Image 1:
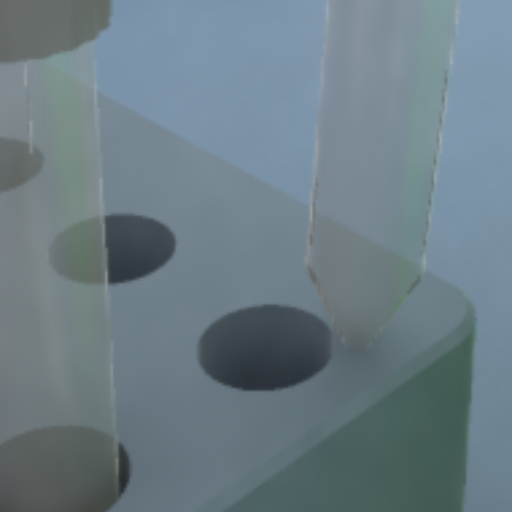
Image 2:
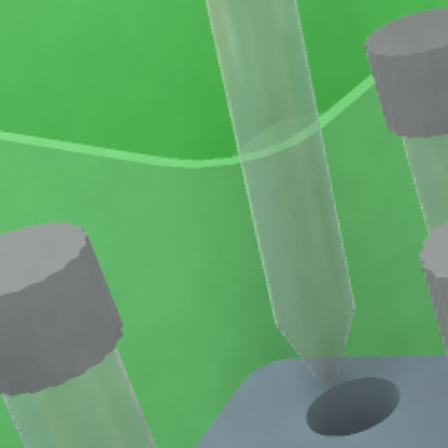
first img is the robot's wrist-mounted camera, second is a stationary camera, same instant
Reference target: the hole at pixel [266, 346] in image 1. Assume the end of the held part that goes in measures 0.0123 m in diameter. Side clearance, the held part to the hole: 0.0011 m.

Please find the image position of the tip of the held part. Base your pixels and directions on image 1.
(357, 340)
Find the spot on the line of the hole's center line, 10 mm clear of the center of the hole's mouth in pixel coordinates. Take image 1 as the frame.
(265, 267)
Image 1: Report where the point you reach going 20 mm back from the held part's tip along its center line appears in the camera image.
(373, 194)
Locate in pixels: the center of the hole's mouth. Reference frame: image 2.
(353, 406)
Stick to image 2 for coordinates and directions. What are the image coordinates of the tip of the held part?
(328, 378)
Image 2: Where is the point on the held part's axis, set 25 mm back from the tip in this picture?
(297, 228)
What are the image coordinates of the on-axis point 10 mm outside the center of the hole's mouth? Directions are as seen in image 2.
(335, 350)
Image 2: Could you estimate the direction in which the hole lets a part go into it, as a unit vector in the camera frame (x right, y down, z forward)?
[0.21, 0.87, 0.44]
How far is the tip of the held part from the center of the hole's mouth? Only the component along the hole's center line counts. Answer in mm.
0.3 mm
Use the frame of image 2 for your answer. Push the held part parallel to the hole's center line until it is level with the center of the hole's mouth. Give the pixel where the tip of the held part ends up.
(328, 379)
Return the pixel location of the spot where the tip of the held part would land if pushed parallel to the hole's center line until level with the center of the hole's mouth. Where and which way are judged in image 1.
(357, 343)
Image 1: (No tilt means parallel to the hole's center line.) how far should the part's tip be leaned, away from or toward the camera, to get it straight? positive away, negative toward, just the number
-6.8°
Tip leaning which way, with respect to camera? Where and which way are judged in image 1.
Away from the camera.
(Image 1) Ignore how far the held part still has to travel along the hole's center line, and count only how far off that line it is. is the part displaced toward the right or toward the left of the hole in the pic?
toward the right
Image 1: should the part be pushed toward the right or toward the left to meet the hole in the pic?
toward the left
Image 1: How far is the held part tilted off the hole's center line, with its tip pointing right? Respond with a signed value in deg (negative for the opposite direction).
-3.2
